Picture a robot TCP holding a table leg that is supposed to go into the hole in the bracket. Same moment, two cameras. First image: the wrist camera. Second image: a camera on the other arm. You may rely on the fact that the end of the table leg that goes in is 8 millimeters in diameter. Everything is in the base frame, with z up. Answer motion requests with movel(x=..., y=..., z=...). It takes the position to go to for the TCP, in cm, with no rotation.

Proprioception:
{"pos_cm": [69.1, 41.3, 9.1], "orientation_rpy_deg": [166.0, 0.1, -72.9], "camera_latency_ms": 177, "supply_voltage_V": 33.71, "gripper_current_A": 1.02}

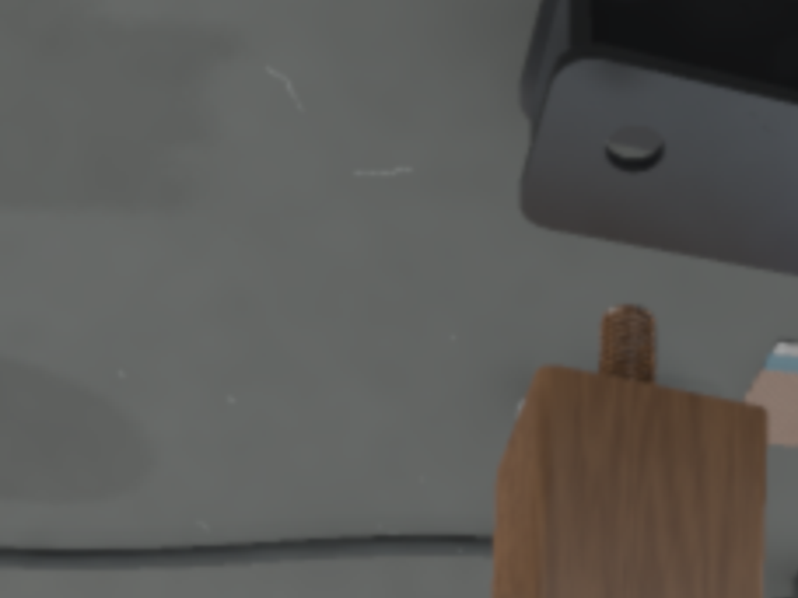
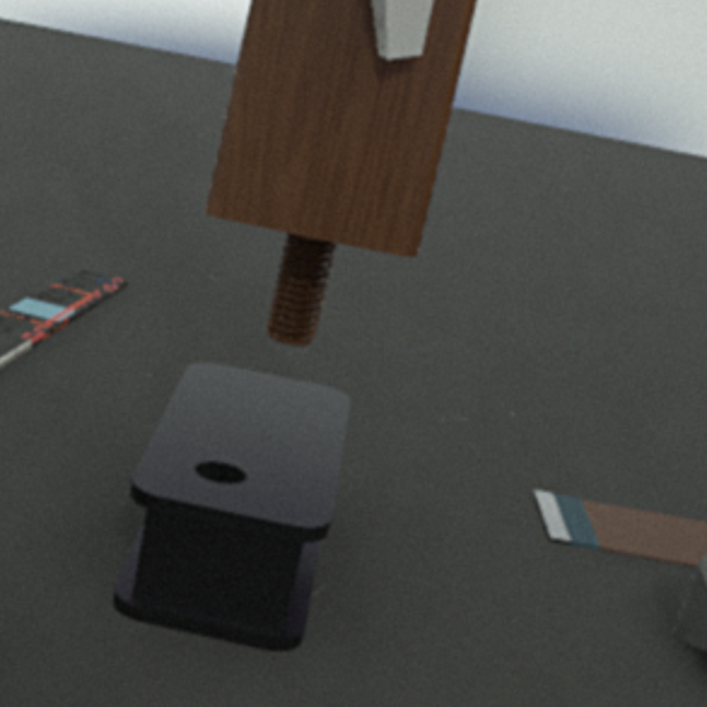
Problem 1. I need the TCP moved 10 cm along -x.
movel(x=59.1, y=41.3, z=9.1)
